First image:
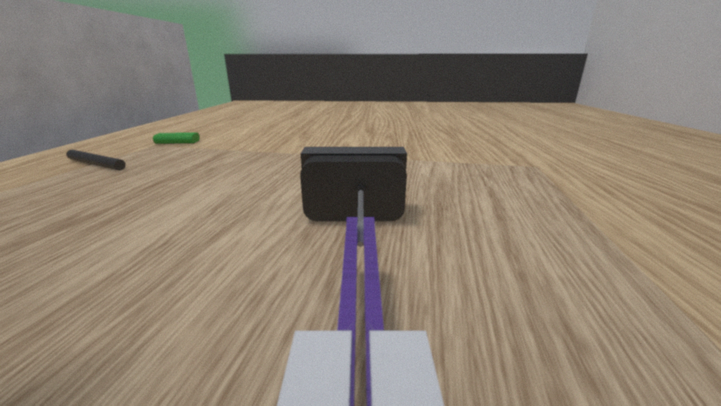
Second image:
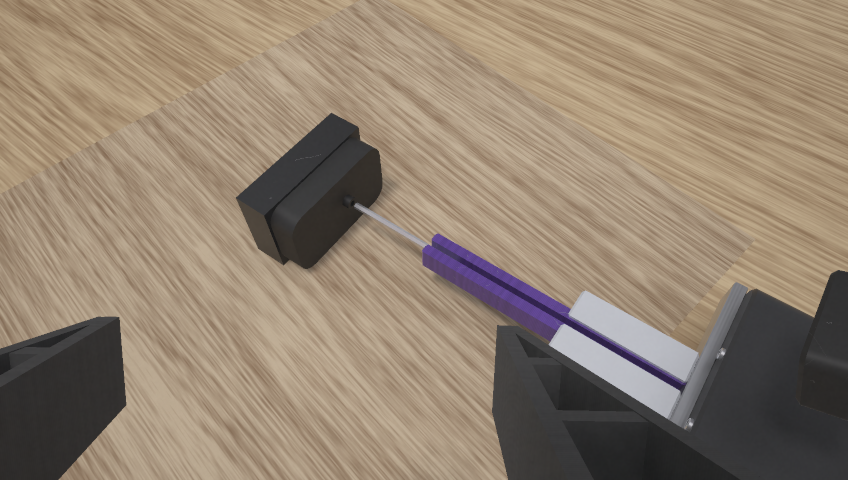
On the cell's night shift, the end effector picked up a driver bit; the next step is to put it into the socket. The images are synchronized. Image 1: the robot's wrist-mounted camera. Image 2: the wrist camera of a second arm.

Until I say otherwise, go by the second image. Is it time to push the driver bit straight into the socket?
Yes. It's lined up and straight, so push it straight in.
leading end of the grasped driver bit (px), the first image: (360, 192)
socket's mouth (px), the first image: (360, 191)
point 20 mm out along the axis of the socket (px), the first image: (360, 204)
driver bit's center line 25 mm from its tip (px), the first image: (360, 209)
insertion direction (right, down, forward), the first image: [0.00, -0.40, 0.92]
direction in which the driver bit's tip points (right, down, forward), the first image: [0.00, -0.40, 0.92]
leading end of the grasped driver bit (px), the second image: (355, 205)
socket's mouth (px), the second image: (352, 203)
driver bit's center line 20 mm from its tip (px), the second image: (387, 223)
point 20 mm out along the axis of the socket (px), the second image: (383, 221)
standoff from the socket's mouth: 2 mm
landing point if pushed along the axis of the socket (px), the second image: (352, 203)
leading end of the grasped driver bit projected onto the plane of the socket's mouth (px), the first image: (360, 190)
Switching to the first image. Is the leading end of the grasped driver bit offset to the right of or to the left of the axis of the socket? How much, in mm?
0 mm
